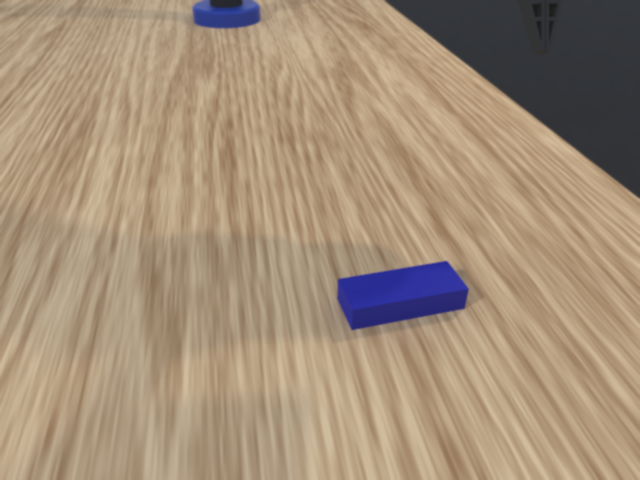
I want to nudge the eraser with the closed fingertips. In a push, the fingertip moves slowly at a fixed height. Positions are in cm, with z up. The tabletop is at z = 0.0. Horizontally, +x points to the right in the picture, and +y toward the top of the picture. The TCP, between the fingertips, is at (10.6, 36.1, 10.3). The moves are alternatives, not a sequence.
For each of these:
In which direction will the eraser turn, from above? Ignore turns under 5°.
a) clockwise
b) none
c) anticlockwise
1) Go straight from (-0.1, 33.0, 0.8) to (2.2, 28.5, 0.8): c
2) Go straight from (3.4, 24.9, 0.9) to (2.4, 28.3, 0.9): a
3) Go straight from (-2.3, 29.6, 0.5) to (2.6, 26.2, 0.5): c
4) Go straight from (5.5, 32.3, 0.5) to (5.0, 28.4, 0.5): a
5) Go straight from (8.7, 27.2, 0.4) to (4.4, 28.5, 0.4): c
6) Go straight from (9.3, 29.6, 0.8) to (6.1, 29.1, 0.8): b
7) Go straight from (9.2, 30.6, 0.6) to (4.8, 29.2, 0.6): b
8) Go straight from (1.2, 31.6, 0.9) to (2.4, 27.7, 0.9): c
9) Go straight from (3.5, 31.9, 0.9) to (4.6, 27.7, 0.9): a
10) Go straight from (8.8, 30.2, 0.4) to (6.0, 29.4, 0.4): b
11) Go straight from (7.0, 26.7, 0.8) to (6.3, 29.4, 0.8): c
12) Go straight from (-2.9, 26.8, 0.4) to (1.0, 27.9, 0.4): b
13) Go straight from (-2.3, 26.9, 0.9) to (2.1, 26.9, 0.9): c
